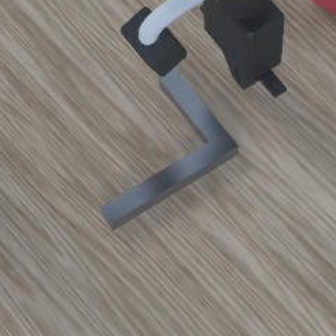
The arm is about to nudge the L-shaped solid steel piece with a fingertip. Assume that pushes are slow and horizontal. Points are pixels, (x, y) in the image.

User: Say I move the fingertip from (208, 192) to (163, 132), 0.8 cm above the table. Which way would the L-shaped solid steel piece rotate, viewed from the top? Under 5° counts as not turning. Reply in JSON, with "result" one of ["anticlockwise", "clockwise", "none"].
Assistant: {"result": "none"}
